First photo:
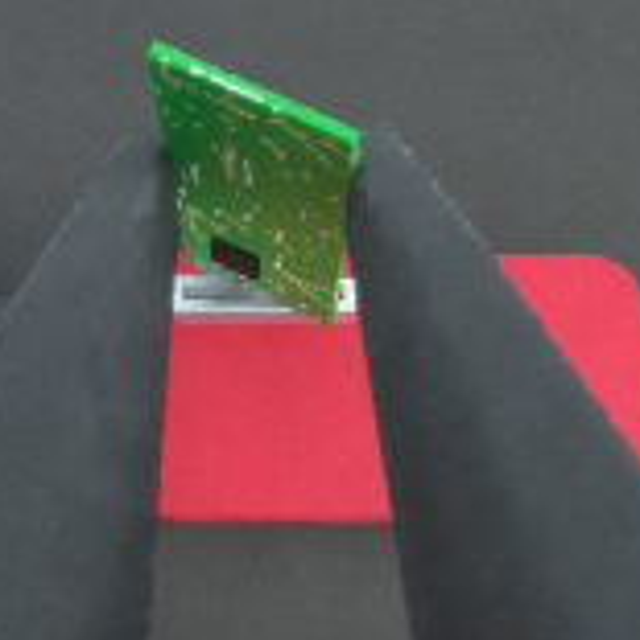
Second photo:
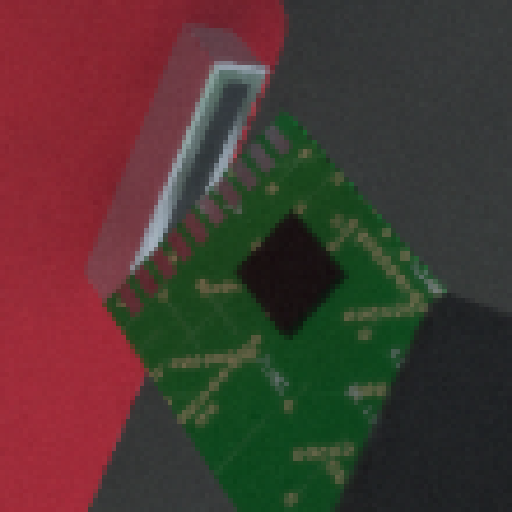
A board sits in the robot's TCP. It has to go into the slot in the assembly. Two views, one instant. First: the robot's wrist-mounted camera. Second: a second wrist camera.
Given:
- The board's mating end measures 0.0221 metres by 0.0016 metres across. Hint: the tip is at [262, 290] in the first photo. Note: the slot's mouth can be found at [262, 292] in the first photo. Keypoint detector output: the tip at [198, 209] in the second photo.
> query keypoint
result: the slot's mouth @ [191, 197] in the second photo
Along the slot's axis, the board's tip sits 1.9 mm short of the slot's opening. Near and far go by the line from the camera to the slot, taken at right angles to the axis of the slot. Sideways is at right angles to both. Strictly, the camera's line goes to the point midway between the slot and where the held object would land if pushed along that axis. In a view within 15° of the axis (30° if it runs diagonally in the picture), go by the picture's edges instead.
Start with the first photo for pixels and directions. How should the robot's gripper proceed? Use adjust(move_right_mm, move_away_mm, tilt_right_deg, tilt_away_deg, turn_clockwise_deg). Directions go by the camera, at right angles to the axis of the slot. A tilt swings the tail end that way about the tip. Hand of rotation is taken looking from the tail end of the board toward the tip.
adjust(0.1, 0.2, 0, 0, -25)

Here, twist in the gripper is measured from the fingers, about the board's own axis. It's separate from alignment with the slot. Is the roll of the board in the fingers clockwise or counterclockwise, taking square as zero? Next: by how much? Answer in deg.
29° clockwise
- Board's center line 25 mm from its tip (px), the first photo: [259, 234]
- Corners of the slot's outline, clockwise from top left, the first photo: [181, 284], [344, 285], [344, 301], [180, 300]
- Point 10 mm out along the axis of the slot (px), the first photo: [262, 272]
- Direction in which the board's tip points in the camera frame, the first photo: [-0.06, 0.37, 0.93]
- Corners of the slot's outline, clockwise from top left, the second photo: [226, 80], [250, 83], [157, 307], [133, 307]
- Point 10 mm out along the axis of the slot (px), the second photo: [241, 264]
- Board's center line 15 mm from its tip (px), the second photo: [277, 314]
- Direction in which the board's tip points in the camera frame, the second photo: [-0.56, -0.50, 0.66]
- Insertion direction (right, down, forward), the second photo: [-0.56, -0.50, 0.66]
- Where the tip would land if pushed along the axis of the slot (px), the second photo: [189, 196]
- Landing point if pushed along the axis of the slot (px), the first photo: [262, 294]
